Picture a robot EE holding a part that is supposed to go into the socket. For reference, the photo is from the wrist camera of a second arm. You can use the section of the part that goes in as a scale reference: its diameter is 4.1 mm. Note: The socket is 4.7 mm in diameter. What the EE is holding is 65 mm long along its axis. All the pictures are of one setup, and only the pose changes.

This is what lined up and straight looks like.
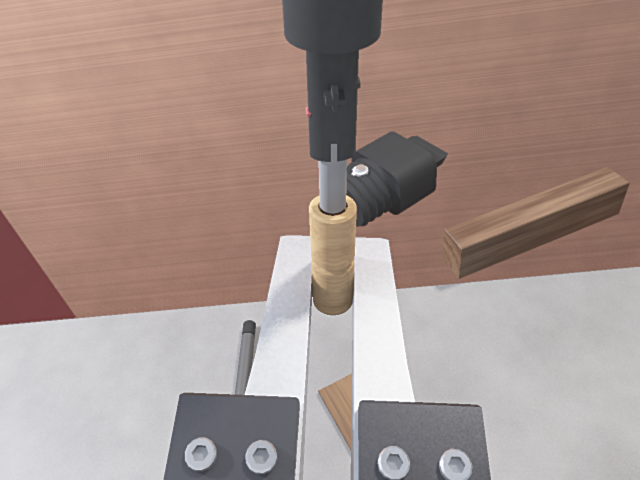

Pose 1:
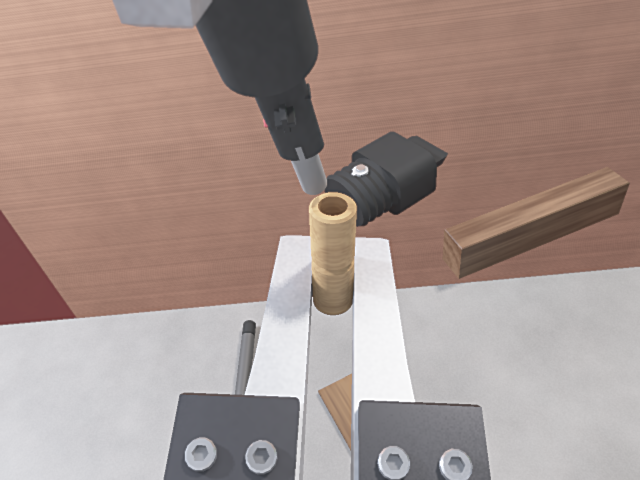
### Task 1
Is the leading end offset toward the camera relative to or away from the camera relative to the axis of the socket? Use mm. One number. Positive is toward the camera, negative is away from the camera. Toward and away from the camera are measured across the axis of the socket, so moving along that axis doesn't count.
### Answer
-2.9

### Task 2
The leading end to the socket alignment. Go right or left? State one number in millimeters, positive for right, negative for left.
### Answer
2.8

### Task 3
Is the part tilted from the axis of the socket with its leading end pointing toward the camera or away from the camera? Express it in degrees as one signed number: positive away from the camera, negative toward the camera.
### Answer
19

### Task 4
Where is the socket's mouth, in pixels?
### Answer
[332, 205]

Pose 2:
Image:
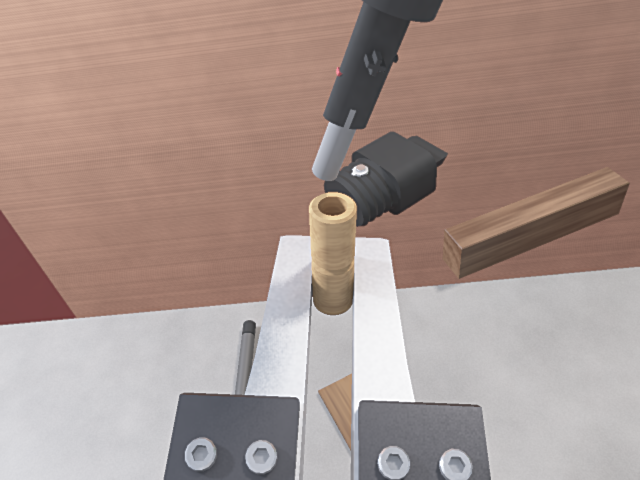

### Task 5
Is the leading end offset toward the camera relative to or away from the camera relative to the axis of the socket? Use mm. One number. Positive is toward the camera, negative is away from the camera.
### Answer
-3.7

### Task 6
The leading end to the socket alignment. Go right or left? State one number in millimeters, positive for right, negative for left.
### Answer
1.3

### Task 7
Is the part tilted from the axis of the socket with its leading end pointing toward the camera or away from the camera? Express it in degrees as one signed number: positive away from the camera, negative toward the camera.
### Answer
-2

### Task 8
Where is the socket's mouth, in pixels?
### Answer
[332, 205]

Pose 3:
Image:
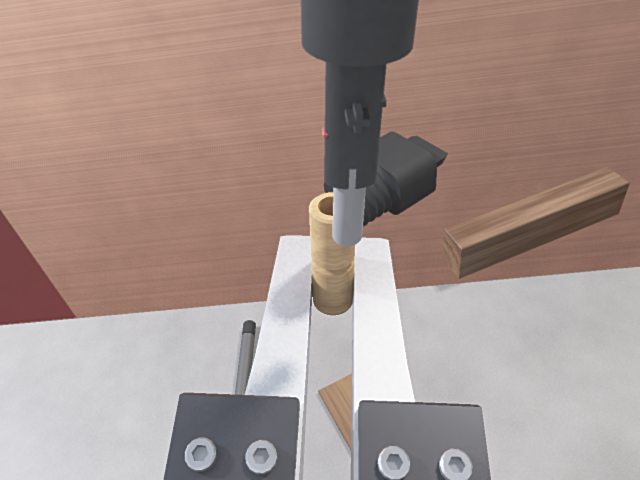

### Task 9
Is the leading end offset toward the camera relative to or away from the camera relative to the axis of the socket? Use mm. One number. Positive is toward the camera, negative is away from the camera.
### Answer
10.1

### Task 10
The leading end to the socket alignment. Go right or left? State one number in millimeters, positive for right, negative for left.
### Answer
-2.1

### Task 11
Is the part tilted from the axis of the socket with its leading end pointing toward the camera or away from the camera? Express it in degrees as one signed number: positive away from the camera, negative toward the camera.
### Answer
-2

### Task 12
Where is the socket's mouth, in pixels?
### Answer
[332, 205]

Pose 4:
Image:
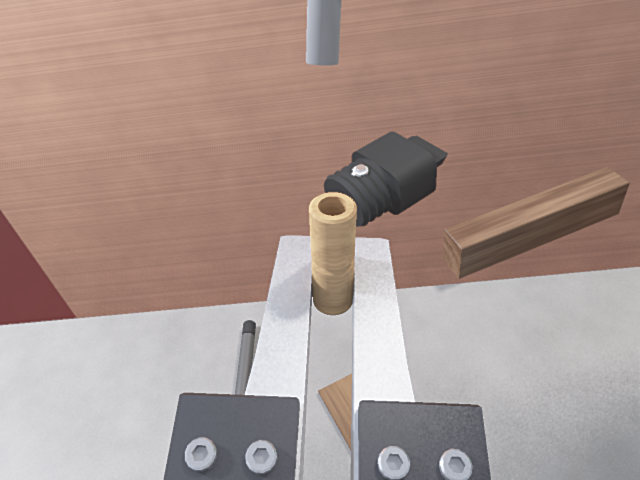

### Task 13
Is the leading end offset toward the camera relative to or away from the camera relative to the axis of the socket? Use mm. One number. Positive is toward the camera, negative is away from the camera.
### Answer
0.5

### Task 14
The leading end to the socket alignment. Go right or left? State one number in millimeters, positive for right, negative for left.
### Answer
1.3

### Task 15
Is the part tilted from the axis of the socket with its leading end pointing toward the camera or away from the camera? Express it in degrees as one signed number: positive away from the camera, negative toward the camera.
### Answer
-20

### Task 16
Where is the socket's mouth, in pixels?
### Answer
[332, 205]

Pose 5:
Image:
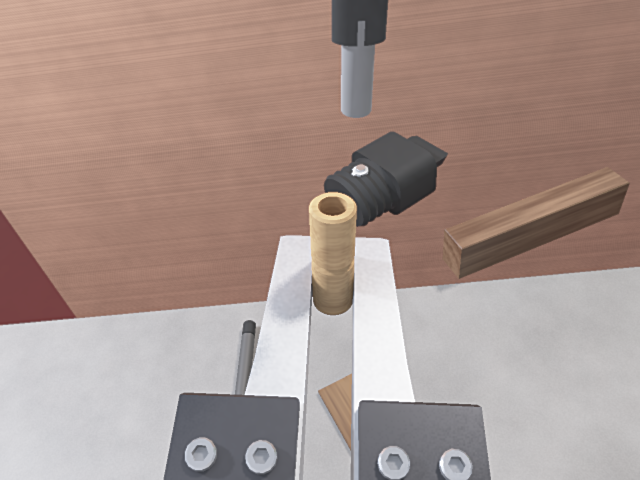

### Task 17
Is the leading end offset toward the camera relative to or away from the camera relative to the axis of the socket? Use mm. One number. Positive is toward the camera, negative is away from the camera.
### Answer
0.4

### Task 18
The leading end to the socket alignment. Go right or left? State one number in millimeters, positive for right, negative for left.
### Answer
-3.1

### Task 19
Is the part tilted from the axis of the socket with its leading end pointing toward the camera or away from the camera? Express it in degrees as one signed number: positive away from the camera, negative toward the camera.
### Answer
-1

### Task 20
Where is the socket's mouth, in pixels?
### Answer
[332, 205]

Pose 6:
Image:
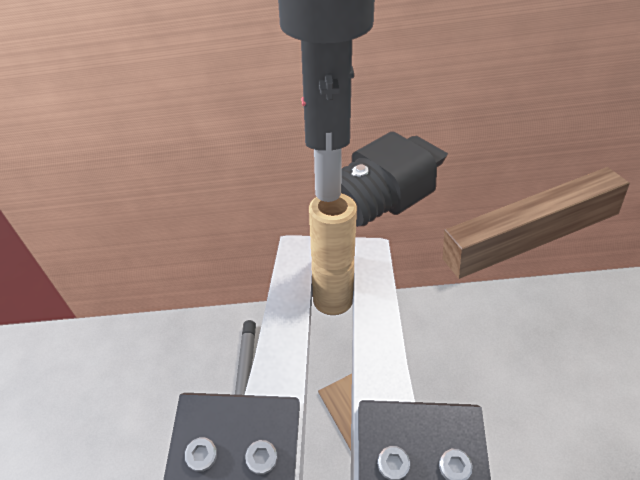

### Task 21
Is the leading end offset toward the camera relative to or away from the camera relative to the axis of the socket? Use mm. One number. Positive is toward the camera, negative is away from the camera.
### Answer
-2.7

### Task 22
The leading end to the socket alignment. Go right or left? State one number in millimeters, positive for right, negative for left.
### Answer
0.7

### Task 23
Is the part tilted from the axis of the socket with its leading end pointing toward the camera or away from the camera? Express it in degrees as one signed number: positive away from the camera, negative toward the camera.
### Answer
0

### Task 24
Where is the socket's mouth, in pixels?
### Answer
[332, 205]

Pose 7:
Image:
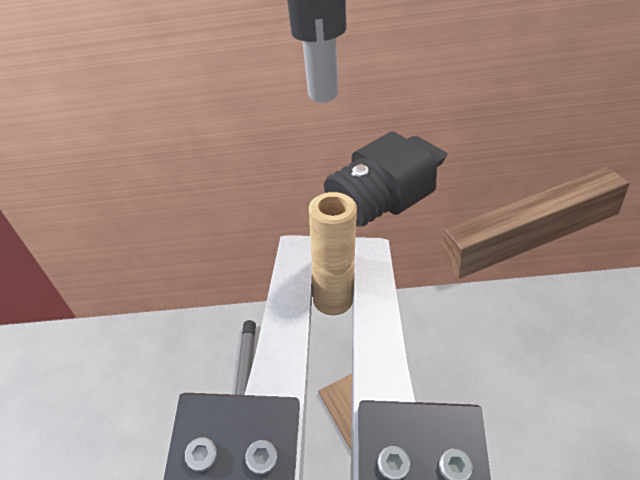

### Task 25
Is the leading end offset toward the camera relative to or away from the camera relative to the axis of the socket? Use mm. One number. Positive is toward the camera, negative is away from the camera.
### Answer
-1.4

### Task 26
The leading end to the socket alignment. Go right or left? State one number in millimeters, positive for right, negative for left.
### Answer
1.2

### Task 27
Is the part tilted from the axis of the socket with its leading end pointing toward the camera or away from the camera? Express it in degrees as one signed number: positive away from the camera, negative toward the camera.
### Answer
14

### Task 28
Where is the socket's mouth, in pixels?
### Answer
[332, 205]
